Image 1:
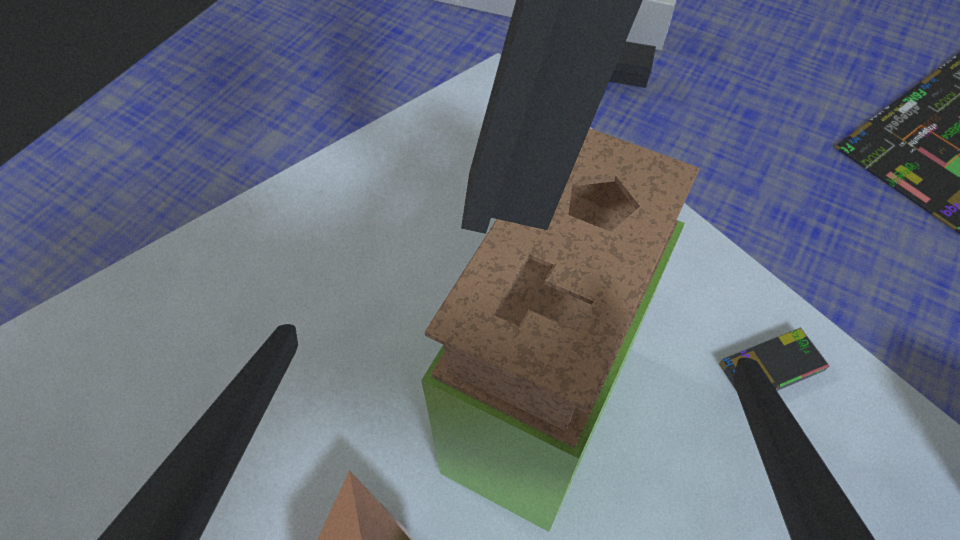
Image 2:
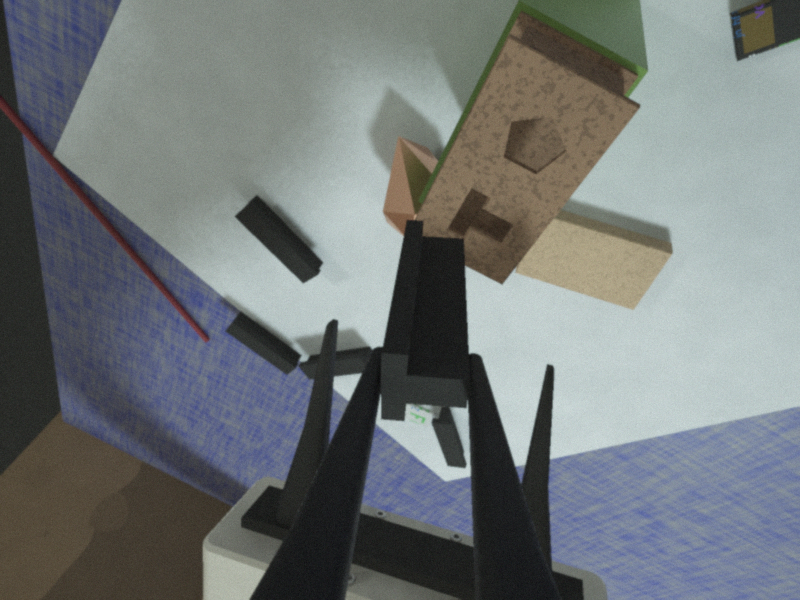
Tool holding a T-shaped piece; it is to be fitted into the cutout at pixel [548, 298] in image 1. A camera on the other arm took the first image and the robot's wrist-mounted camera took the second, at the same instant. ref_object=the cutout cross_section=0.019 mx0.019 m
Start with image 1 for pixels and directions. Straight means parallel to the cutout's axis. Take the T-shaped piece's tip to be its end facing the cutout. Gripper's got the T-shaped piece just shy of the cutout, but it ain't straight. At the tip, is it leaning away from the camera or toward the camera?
Toward

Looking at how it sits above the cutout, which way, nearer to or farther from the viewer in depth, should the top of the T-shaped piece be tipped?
Toward the viewer

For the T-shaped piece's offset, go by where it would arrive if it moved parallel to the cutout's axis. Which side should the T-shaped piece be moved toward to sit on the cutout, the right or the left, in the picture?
right

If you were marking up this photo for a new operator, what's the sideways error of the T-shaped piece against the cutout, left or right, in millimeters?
Left, 11 mm

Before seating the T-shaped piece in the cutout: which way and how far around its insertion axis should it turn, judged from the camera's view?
clockwise 22°

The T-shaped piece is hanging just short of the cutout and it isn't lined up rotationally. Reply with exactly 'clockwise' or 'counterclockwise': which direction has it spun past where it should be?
counterclockwise

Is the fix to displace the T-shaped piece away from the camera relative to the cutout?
No

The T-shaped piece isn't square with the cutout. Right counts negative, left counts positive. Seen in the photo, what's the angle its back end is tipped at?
-12°

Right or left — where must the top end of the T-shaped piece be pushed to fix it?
It must be pushed to the left.
